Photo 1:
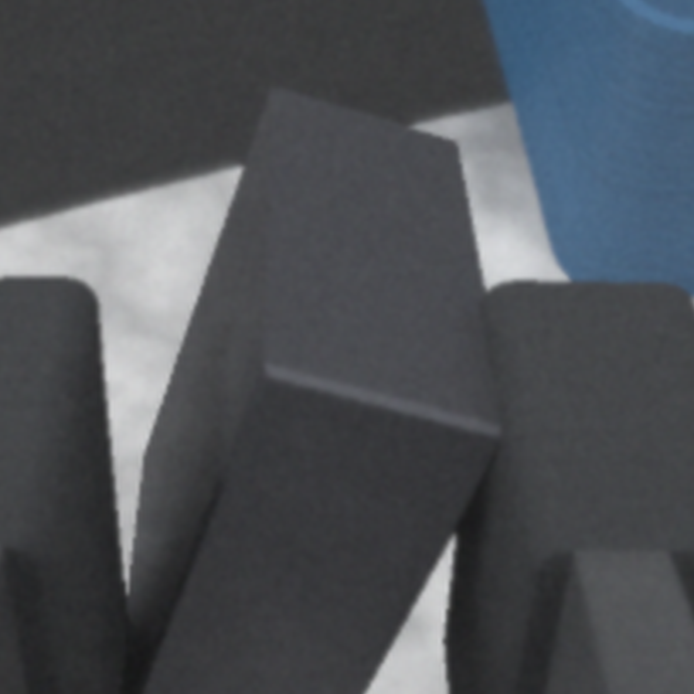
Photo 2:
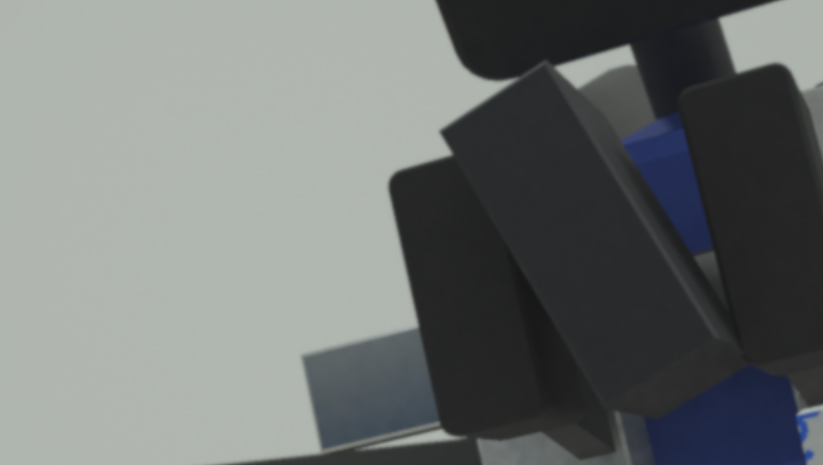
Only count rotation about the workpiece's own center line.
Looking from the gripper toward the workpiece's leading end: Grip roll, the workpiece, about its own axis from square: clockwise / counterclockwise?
Clockwise
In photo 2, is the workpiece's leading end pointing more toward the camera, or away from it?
Toward
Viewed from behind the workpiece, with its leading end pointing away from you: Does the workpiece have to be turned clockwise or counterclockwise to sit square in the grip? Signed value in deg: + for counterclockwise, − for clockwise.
17.7
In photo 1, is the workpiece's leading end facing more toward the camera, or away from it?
Away
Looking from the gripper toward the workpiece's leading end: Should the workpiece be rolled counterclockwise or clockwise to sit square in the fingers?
Counterclockwise
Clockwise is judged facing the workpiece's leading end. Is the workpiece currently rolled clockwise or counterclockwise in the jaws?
Counterclockwise
